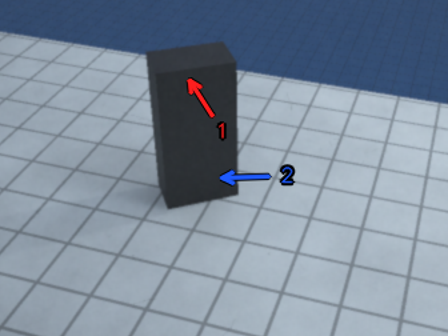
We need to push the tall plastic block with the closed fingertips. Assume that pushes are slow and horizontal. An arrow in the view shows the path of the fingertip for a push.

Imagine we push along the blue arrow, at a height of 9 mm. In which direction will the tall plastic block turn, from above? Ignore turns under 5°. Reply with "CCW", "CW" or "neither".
neither
